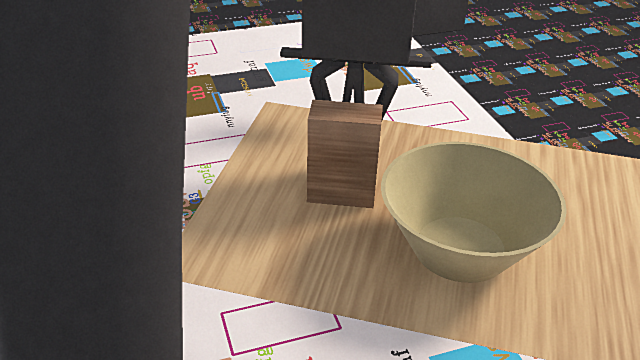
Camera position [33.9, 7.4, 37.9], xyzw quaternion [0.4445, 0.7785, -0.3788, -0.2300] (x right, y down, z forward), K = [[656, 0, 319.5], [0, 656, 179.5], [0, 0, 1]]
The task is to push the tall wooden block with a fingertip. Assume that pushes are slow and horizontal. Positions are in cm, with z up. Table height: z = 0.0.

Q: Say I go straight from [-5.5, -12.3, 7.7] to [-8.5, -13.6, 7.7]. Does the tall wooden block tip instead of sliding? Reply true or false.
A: true
